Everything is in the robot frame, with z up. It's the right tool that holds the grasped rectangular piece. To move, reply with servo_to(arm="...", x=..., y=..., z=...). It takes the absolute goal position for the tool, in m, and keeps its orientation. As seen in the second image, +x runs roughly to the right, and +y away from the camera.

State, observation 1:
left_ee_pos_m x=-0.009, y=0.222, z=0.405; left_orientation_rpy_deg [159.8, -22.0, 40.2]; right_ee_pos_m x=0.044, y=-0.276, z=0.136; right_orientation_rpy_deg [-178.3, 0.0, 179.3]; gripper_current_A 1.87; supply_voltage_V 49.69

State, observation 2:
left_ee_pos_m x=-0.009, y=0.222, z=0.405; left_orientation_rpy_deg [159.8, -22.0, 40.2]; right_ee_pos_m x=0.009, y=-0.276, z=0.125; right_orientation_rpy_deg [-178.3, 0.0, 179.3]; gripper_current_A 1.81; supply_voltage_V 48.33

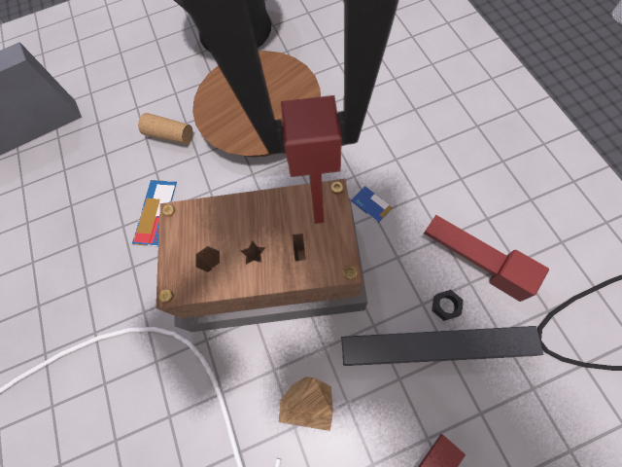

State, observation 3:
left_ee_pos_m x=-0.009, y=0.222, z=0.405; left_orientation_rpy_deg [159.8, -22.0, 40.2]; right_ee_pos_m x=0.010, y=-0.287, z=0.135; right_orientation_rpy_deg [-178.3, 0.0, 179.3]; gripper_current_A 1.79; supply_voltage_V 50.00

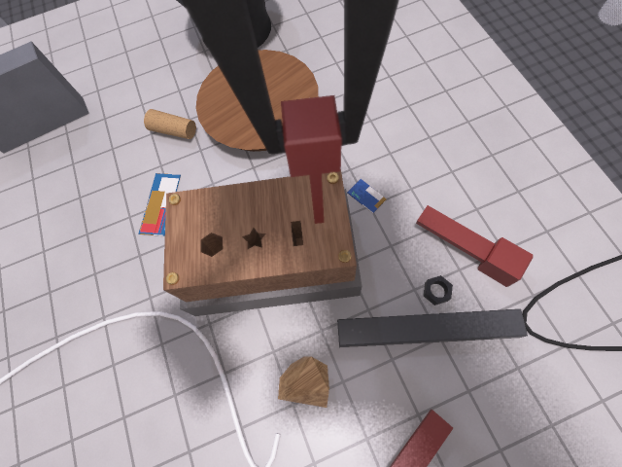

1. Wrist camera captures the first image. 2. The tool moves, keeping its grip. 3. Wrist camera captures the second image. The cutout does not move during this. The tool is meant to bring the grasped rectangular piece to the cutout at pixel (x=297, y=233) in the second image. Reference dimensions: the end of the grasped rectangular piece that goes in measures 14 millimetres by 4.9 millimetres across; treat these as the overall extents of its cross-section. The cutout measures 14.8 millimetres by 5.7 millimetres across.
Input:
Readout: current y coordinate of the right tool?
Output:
-0.287
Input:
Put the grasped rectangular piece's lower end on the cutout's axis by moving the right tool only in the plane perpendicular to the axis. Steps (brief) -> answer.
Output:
Now at x=0.010, y=-0.287, z=0.135
Move by x=-0.013, y=-0.004, z=0.000
x: 0.010 - 0.013 = -0.003
y: -0.287 - 0.004 = -0.291
z: 0.135 + 0.000 = 0.135
So: servo_to(arm="right", x=-0.003, y=-0.291, z=0.135)
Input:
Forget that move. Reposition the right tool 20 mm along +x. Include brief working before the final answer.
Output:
Now at x=0.010, y=-0.287, z=0.135
Move by x=0.020, y=0.000, z=0.000
x: 0.010 + 0.020 = 0.030
y: -0.287 + 0.000 = -0.287
z: 0.135 + 0.000 = 0.135
So: servo_to(arm="right", x=0.030, y=-0.287, z=0.135)
